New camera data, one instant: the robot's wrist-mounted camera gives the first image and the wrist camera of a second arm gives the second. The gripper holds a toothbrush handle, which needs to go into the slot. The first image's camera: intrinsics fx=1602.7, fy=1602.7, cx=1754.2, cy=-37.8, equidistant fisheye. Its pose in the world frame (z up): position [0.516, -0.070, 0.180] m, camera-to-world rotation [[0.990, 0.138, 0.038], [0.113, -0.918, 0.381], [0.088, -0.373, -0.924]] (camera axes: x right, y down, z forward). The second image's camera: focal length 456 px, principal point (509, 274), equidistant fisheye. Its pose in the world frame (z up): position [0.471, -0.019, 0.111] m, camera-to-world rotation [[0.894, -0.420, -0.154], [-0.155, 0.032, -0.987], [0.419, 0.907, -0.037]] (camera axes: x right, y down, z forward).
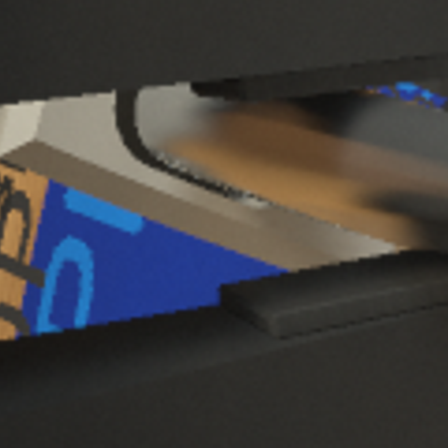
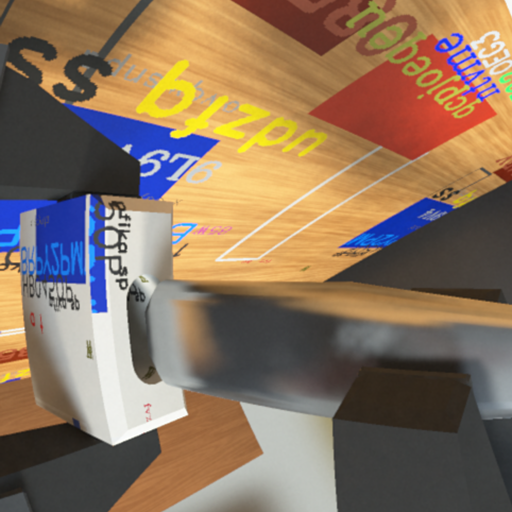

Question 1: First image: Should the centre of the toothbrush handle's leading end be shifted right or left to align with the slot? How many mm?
0.0 mm
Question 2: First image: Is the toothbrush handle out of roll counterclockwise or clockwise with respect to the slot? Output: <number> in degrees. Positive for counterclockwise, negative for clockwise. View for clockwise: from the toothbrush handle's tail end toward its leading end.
0
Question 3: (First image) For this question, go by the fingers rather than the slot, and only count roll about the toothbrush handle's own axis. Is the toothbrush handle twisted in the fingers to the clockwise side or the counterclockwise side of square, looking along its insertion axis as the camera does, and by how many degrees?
the clockwise side, 25 degrees
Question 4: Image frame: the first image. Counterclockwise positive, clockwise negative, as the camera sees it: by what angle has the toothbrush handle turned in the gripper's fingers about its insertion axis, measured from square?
-25°
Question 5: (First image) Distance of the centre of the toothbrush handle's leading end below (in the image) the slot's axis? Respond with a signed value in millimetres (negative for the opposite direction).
0.0
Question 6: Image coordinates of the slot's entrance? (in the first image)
(212, 130)
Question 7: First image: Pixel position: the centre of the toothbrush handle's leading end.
(217, 132)
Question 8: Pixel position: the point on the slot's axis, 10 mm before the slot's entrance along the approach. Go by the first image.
(241, 137)
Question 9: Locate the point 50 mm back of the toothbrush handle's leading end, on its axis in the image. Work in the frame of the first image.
(437, 178)
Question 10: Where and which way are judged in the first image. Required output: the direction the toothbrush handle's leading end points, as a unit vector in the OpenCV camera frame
[-0.93, 0.03, 0.36]
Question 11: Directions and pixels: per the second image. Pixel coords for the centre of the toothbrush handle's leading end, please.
(157, 331)
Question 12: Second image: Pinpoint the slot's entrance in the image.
(149, 330)
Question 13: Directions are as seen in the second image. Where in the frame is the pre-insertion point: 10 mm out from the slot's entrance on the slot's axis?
(186, 335)
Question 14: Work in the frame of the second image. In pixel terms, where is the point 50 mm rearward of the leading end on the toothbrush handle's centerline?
(461, 360)
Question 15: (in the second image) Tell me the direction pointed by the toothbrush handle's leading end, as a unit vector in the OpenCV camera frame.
[-0.99, -0.01, 0.16]
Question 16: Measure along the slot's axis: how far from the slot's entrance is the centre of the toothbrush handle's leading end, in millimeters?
2.2 mm
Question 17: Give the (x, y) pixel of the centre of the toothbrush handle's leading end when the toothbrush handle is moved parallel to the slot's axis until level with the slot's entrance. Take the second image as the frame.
(149, 330)
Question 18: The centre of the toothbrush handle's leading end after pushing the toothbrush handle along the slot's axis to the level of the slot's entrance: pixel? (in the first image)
(211, 131)
